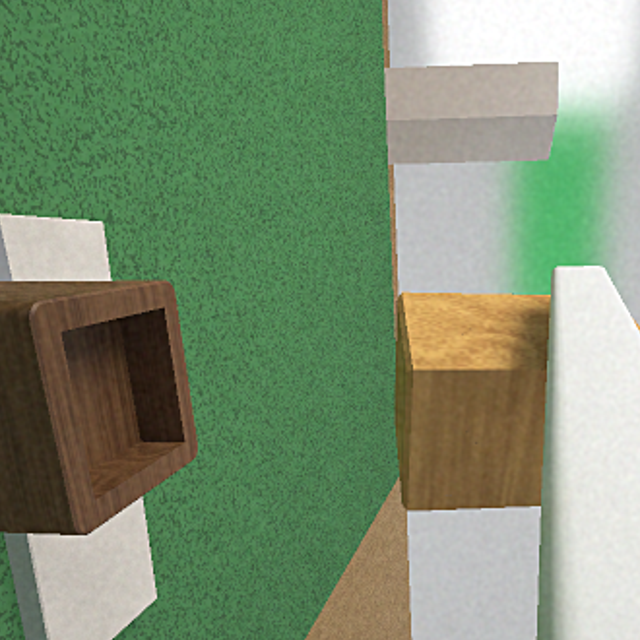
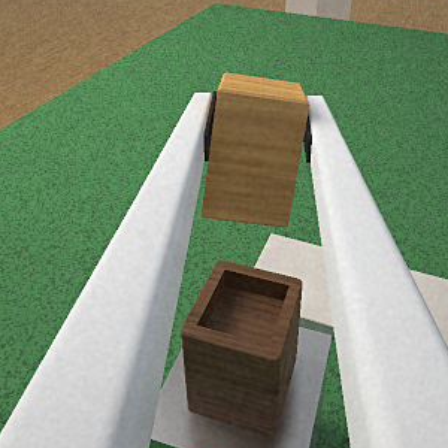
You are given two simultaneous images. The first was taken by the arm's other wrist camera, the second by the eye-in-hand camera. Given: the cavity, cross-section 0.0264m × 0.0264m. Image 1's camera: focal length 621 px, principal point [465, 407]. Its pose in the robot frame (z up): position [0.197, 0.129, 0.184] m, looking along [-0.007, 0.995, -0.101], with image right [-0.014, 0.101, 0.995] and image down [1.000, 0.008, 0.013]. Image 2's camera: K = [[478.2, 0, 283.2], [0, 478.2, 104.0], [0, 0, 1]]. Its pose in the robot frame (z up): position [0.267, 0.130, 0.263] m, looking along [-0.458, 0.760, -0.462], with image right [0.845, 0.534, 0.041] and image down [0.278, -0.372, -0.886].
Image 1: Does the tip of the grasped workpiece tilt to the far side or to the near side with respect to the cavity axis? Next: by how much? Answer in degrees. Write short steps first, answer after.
If it were straight, the grasped workpiece would be seen about 78° from end-on
It's seen about 93° from end-on
Its tail end leans 93 - 78 = 15° to the far side, so its tip points to the near side
Answer: near side, 15 degrees

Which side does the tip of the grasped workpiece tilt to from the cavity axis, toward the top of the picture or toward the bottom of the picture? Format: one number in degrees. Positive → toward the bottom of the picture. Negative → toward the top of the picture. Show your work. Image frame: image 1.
Tip at [399, 398]
20 mm back along its center line: [519, 397]
If it were straight, that would be at [523, 399]
The difference has a component of 2.6 px toward the top of the picture
At about 6.13 px/mm, that's 2.6 / 6.13 = 0.4 mm
Its tail end leans asin(0.4 / 20) = 1° that way, so its tip points toward the bottom of the picture
Answer: 1

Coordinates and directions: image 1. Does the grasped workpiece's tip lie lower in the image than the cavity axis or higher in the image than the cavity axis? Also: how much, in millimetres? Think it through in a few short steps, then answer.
Tip at [399, 398], cavity at [132, 395]
Gap along the axis ≈ 46.1 mm
Pushed straight in, it lands at [132, 394]
Its miss has a component of 0.8 px toward the top of the picture
Scale that way ≈ 5.9 px/mm
Offset = 0.8 / 5.9 = 0.1 mm
Answer: higher, 0.1 mm

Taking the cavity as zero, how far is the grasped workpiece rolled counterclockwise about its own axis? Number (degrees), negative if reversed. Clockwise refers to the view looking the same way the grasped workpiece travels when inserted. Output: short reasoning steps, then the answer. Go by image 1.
Across its tip, its midline runs from [397, 456] to [401, 331]
Matched to the cavity, that would run from [399, 467] to [399, 324]
So it's rolled about 17° counterclockwise
Answer: 17

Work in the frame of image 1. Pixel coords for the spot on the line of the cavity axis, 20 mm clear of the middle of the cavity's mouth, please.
[245, 397]

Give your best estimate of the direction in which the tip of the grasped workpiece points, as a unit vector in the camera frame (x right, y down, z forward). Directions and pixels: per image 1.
[-0.99, 0.01, -0.17]

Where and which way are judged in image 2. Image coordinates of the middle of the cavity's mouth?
[245, 304]

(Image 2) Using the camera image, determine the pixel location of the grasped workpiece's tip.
[245, 204]

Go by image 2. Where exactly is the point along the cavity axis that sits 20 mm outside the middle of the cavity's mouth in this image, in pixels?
[245, 264]

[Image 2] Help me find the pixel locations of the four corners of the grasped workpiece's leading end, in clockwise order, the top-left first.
[211, 184], [280, 193], [284, 227], [203, 218]

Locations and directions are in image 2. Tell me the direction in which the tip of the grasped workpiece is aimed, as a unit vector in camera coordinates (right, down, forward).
[-0.16, 0.96, 0.23]

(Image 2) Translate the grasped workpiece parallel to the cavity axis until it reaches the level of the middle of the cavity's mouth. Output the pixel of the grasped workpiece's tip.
[244, 304]
